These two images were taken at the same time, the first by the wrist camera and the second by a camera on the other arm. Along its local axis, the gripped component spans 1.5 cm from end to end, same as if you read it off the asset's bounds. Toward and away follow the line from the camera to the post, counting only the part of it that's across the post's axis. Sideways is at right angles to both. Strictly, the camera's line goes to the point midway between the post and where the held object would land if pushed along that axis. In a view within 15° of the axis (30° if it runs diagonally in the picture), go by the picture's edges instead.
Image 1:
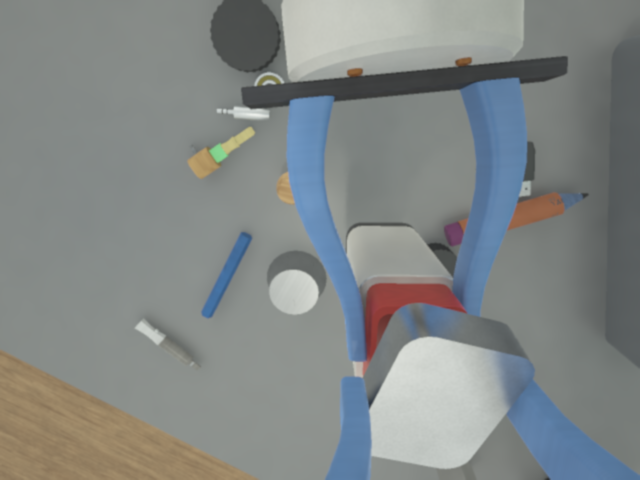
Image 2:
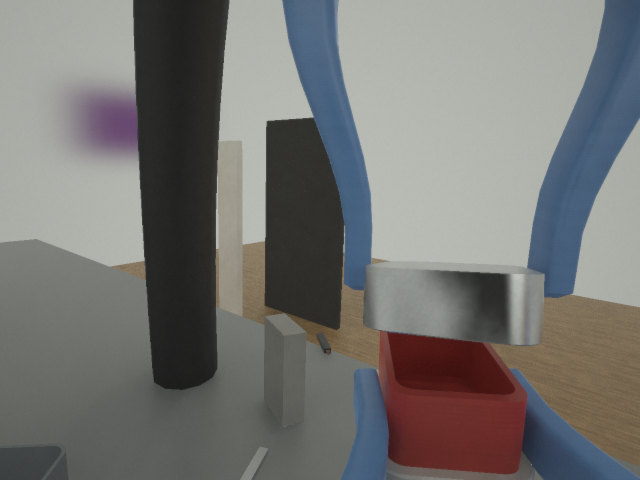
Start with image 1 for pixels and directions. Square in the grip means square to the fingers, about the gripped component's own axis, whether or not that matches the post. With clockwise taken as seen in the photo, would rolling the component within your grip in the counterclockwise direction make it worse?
No

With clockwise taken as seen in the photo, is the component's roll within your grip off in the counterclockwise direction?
No

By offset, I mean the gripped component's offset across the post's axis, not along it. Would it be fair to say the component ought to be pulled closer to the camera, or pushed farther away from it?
pushed

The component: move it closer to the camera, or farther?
Farther

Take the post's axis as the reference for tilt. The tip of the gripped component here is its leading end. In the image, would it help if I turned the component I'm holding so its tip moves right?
No

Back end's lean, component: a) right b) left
b

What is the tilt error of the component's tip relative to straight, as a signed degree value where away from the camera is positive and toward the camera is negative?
-10°

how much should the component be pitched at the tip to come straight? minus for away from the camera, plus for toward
-10°

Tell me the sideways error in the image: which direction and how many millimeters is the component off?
Right, 3 mm

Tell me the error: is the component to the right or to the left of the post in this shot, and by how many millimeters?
To the right, 3 millimeters

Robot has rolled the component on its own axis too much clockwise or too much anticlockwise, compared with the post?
clockwise
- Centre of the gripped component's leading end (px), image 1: (427, 372)
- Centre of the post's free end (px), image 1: (416, 364)
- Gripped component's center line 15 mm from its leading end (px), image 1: (438, 410)
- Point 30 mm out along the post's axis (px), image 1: (438, 424)
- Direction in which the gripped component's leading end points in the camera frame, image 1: [0.01, -0.48, 0.88]
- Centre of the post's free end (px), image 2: (440, 353)
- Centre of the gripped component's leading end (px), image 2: (450, 318)
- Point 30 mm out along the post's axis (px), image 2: (447, 259)
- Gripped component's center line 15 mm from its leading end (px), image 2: (451, 265)
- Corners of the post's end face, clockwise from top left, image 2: (379, 321), (476, 325), (535, 403), (389, 394)
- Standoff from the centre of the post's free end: 14 mm
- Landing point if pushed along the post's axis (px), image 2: (446, 364)
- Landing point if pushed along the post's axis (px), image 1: (417, 348)

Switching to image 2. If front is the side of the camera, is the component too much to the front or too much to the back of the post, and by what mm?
Too much to the front, 7 mm.

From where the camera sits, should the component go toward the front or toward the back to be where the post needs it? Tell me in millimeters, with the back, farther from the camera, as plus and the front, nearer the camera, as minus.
+7 mm
